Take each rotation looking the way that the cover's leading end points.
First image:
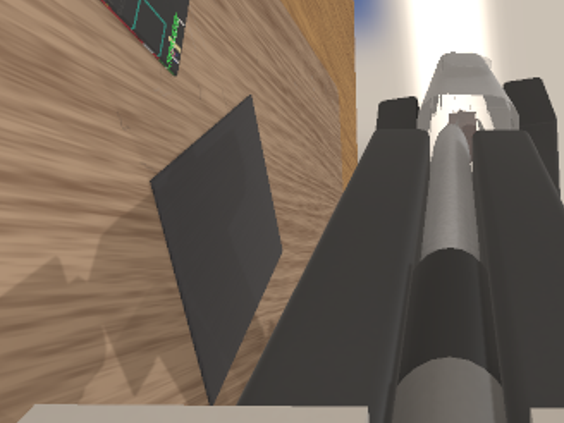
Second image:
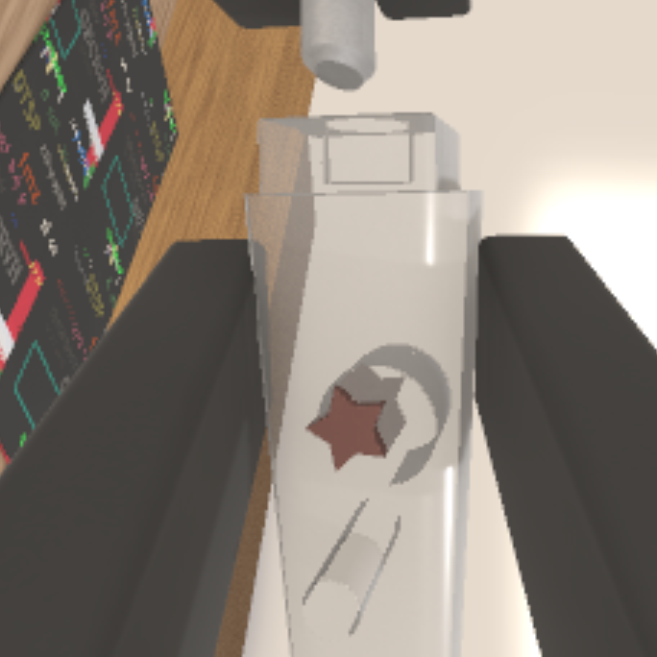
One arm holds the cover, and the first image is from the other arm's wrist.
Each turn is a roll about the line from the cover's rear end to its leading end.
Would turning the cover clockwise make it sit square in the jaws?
Yes
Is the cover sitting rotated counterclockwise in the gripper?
Yes
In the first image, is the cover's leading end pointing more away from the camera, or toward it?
Toward
